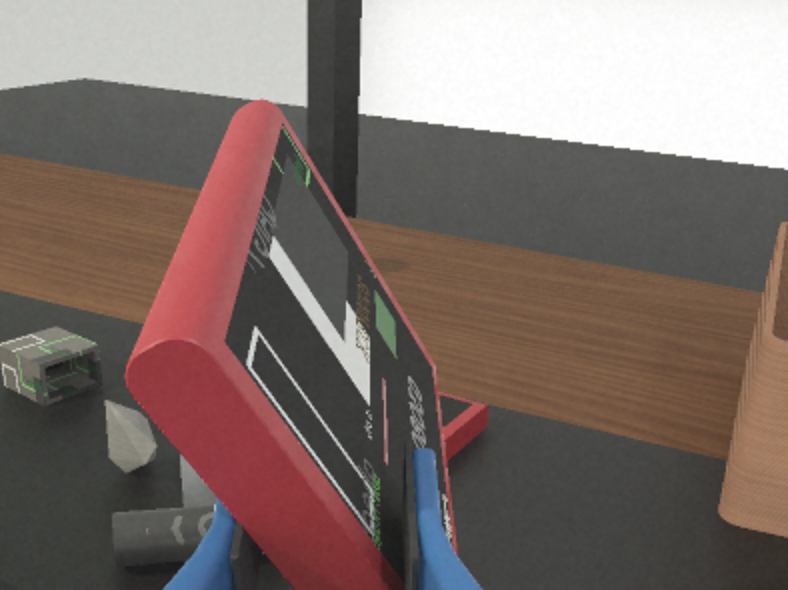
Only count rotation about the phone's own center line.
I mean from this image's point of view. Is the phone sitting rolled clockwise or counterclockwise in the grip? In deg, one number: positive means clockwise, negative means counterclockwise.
-30.0
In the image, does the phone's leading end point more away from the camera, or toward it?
away
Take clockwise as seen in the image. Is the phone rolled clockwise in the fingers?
no
